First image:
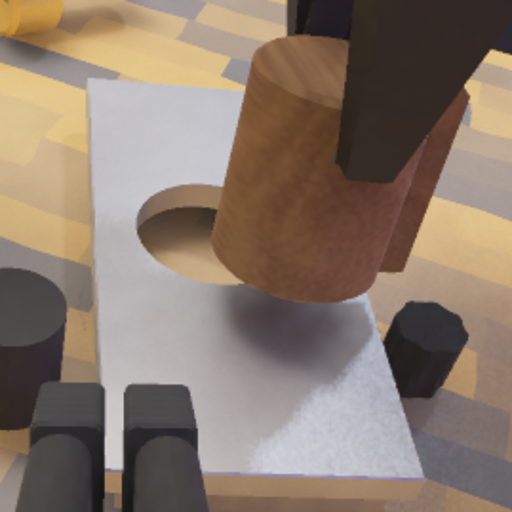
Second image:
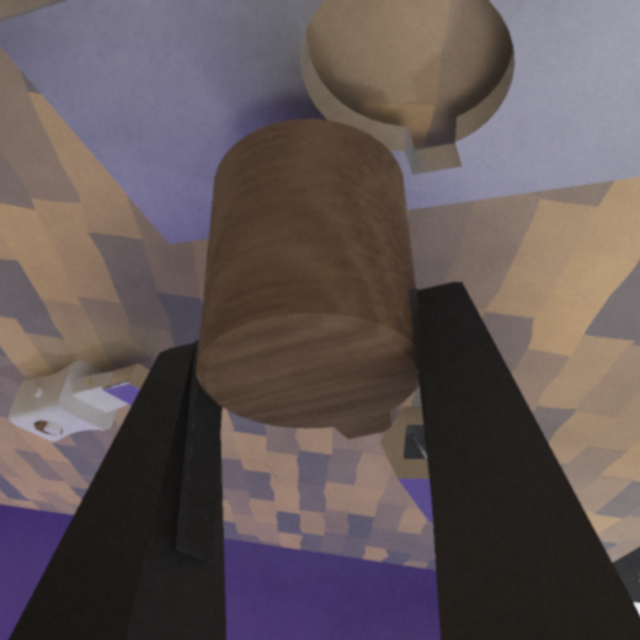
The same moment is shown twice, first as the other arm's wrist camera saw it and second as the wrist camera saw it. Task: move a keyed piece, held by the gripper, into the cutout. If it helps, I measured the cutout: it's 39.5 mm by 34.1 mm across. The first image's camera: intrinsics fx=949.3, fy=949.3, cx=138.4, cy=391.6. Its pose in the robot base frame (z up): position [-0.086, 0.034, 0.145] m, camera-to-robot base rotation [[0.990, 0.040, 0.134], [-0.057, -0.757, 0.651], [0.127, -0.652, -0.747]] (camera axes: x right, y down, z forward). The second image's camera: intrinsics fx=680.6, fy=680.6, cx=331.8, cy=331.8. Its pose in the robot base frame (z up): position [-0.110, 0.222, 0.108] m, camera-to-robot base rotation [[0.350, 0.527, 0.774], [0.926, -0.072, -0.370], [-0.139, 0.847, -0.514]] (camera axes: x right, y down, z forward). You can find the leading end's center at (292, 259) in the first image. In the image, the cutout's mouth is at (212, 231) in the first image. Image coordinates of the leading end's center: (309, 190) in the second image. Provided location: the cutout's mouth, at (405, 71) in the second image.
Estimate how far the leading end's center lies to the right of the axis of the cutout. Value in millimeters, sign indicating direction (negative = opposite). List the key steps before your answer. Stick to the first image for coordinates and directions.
Leading end at (292, 259), cutout at (212, 231)
Gap along the axis ≈ 10.5 mm
Pushed straight in, it lands at (279, 297)
Its miss has a component of 82.3 px to the right
Scale that way ≈ 4.68 px/mm
Offset = 82.3 / 4.68 = 17.6 mm
Answer: +17.6
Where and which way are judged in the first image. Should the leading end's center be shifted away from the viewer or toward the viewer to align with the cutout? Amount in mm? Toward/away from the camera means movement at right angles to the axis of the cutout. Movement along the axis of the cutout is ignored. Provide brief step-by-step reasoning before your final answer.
The first image: leading end at (292, 259), cutout at (212, 231)
The second image: leading end at (309, 190), cutout at (405, 71)
Let g be the gap along the axis, d the offset away from the first image's camera, and s the offset to the right in the first image
s ≈ 17.6 mm
In the first image it looks -1.8 mm out along the axis: 0.79 g + 0.62 d - 0.03 s = -1.8
In the second image it looks -14.1 mm across the axis (right is positive): 1.0 d + 0.07 s = -14.1
Solving: g = 10.4 mm, d = -15.3 mm
Answer: Away, 15.3 mm
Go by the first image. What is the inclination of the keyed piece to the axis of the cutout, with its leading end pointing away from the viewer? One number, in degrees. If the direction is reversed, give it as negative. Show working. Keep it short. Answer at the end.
If it were straight, the keyed piece would be seen about 52° from end-on
It's seen about 61° from end-on
Its rear end leans 61 - 52 = 9° away from the viewer, so its leading end points toward the viewer
Answer: -9
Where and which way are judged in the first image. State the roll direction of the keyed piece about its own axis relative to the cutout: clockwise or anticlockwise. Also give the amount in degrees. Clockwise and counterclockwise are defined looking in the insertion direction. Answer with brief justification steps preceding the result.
Across its leading end, its midline runs from (204, 254) to (376, 263)
Matched to the cutout, that would run from (203, 251) to (378, 267)
So it's rolled about 4° anticlockwise
Answer: Anticlockwise, 4°
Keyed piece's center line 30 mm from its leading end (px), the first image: (334, 117)
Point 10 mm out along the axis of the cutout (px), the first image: (221, 195)
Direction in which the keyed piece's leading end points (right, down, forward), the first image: [-0.15, 0.76, 0.63]
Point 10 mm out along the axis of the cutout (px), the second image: (399, 113)
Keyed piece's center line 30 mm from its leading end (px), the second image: (311, 332)
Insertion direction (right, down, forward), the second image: [0.14, -0.85, 0.51]
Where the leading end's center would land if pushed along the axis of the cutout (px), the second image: (318, 148)
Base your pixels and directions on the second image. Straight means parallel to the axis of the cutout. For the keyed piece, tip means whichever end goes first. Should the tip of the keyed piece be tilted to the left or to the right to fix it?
The tip should be tilted to the right.
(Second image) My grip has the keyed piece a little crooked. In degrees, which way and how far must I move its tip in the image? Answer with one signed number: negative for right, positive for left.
-9°
